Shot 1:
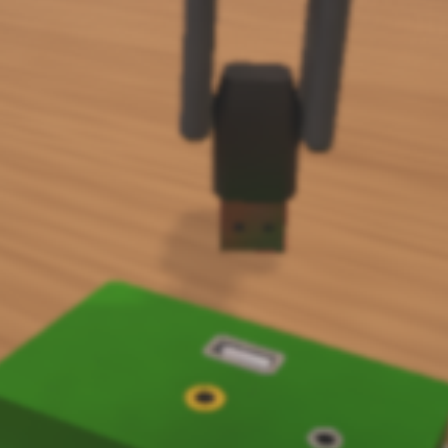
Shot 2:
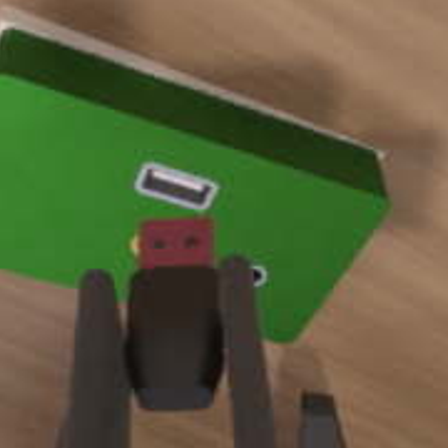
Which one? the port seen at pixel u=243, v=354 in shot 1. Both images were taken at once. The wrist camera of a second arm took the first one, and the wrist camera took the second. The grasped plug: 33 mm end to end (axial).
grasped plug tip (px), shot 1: (252, 246)
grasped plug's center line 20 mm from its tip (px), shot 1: (255, 147)
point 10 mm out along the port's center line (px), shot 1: (246, 309)
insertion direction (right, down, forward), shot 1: [-0.08, 0.82, 0.56]
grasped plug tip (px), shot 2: (177, 226)
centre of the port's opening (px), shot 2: (176, 187)
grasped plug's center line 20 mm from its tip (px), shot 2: (175, 324)
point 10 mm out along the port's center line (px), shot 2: (176, 222)
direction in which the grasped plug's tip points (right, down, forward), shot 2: [0.01, -0.83, 0.56]
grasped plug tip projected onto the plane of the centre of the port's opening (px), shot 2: (176, 155)
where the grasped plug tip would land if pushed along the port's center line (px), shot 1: (247, 334)

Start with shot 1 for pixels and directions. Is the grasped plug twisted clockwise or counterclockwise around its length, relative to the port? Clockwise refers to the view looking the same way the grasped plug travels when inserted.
counterclockwise

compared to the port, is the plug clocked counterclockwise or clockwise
counterclockwise

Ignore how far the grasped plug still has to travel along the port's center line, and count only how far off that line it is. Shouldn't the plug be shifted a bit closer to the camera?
Yes

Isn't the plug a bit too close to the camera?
No

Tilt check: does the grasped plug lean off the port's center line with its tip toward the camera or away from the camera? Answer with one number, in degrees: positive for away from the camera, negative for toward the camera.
8

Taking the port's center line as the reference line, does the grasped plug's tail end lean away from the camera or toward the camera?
toward

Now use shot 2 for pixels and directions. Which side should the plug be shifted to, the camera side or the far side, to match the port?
The far side, 7.1 mm.
